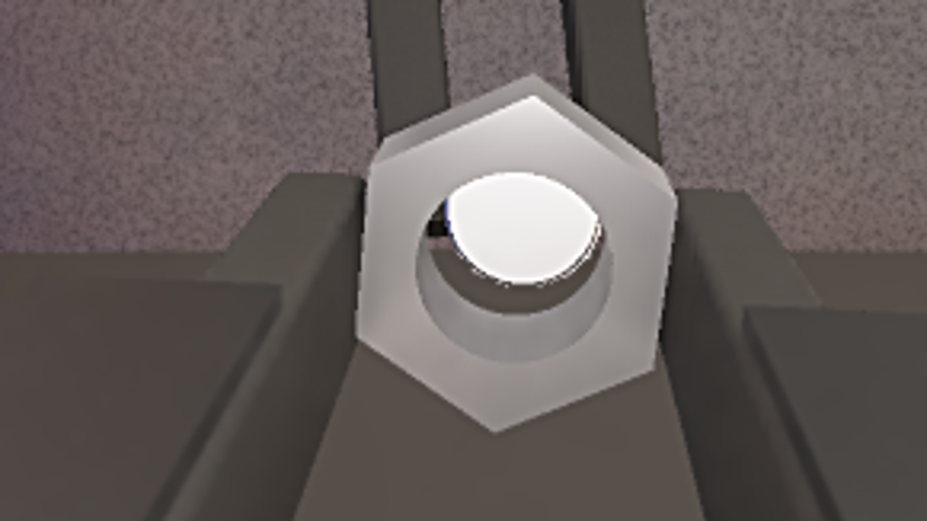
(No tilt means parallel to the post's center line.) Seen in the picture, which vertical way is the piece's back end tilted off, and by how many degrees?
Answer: Down, 7.4°
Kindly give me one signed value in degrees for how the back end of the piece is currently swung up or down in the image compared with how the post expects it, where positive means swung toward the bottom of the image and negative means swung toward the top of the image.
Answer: +7.4°
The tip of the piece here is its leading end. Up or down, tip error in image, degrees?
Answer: Up 7.4°
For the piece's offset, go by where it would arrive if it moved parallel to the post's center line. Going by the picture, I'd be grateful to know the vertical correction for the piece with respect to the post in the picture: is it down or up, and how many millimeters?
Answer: Up, 1.6 mm
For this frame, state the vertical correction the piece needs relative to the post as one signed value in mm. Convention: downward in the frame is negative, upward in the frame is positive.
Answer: +1.6 mm
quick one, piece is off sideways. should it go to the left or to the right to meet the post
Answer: to the right
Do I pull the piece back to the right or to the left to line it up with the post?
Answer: right
